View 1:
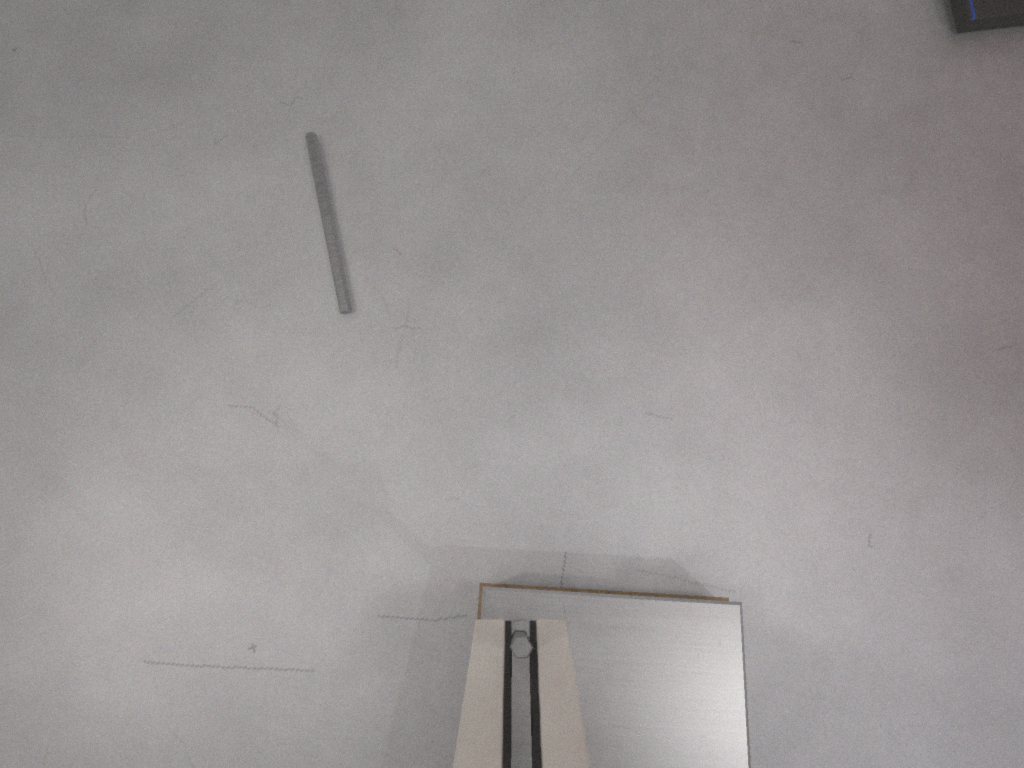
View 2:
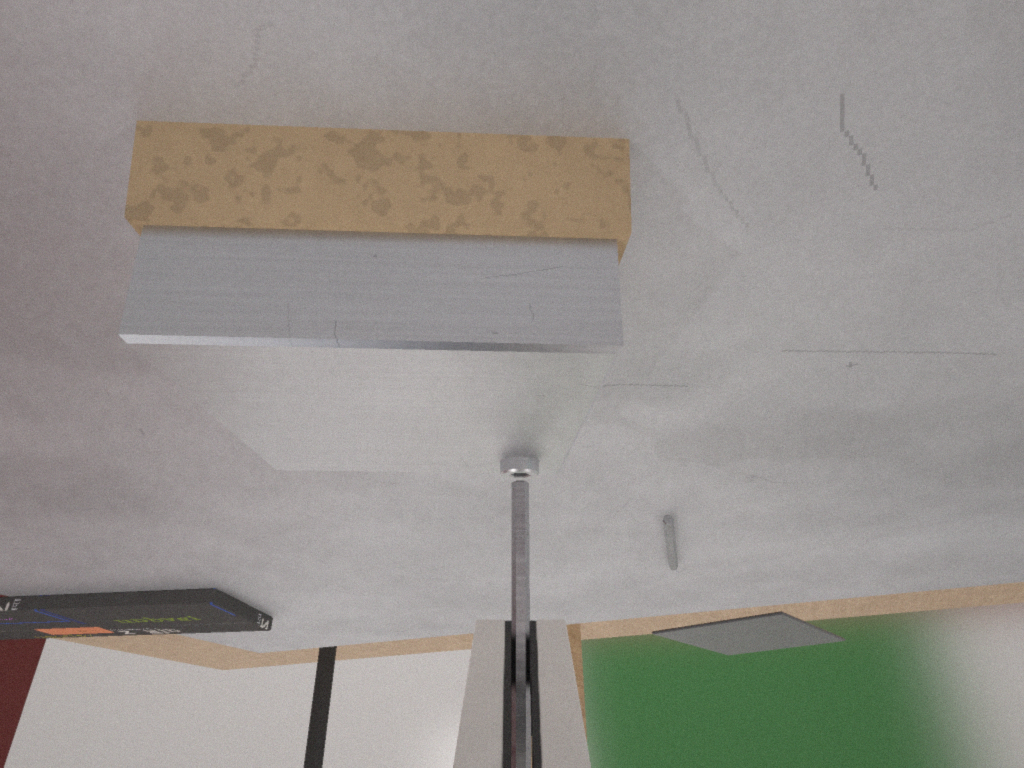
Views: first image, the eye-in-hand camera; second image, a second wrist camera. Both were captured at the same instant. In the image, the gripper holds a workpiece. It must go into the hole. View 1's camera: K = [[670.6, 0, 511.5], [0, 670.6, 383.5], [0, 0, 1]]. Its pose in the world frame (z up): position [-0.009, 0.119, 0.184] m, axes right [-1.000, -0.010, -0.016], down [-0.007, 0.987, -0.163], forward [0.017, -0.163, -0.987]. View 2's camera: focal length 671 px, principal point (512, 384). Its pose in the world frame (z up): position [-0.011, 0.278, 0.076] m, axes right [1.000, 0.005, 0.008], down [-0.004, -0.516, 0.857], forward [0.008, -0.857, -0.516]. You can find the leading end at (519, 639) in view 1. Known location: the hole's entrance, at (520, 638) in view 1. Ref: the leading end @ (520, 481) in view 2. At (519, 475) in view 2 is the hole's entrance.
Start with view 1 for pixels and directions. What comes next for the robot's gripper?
Turn the workpiece 3° clockwise, as seen from its tail end. Then push it straight in.
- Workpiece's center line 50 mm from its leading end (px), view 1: (521, 646)
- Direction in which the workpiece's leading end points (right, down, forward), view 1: [0.01, 0.34, 0.94]
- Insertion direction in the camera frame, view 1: [0.01, 0.34, 0.94]
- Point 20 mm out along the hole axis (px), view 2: (519, 577)
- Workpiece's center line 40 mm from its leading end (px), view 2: (520, 699)
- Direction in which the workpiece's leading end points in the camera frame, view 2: [0.00, -0.93, 0.35]
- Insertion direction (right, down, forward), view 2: [0.00, -0.93, 0.35]
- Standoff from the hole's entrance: 1.4 mm
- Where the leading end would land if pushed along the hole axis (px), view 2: (520, 475)
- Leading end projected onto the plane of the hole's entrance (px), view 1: (519, 639)
